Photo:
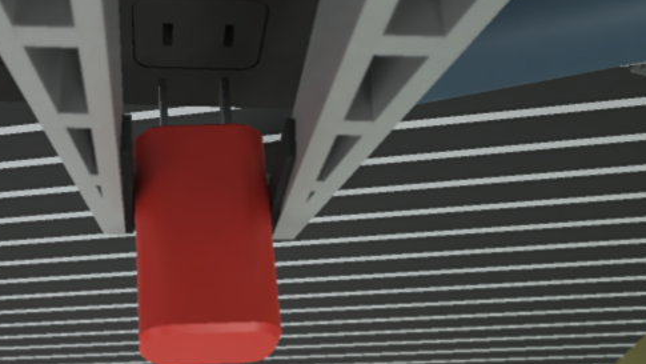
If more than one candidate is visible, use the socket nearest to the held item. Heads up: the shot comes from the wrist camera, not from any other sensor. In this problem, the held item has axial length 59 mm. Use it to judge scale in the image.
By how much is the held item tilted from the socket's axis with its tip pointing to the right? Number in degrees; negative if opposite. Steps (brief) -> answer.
Tip at (193, 86)
50 mm back along its center line: (206, 306)
If it were straight, that would be at (188, 312)
The difference has a component of 18.1 px to the right
At about 5.31 px/mm, that's 18.1 / 5.31 = 3.4 mm
Its back end leans asin(3.4 / 50) = 4° that way, so its tip points to the left
Answer: -4
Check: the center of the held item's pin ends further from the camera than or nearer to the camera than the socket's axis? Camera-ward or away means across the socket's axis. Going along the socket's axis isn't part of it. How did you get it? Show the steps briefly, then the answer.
Tip at (193, 86), socket at (198, 35)
Gap along the axis ≈ 8.9 mm
Pushed straight in, it lands at (193, 51)
Its miss has a component of 15.4 px further from the camera
Scale that way ≈ 3.19 px/mm
Offset = 15.4 / 3.19 = 4.8 mm
Answer: further
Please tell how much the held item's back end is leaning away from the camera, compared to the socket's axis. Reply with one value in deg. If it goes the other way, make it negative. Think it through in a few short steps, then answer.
Tip at (193, 86)
50 mm back along its center line: (206, 306)
If it were straight, that would be at (188, 312)
The difference has a component of 5.3 px nearer to the camera
At about 1.86 px/mm, that's 5.3 / 1.86 = 2.8 mm
Its back end leans asin(2.8 / 50) = 3° that way, so its tip points further from the camera
Answer: -3
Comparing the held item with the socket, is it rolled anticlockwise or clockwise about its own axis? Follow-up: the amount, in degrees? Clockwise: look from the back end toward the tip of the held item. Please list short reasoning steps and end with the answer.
Across its tip, its midline runs from (159, 87) to (227, 85)
Matched to the socket, that would run from (159, 87) to (227, 85)
So it's rolled about 0°
Answer: 0 degrees
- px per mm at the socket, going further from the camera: 3.3
